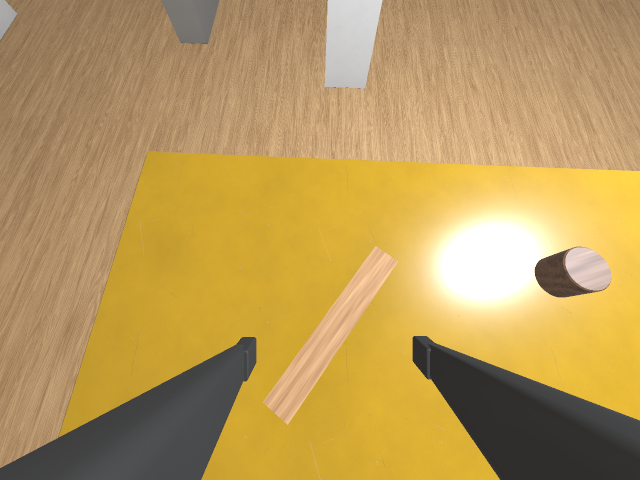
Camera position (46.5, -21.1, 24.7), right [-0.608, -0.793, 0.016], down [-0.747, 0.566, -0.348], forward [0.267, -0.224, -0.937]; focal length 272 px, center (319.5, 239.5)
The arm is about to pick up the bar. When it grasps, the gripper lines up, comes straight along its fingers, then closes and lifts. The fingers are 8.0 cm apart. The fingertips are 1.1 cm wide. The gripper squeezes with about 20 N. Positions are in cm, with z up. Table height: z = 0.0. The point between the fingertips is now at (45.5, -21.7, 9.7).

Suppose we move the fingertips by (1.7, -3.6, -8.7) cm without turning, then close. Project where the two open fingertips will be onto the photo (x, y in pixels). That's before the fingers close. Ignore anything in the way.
(301, 302) and (394, 302)

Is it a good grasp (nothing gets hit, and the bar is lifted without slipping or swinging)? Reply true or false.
true
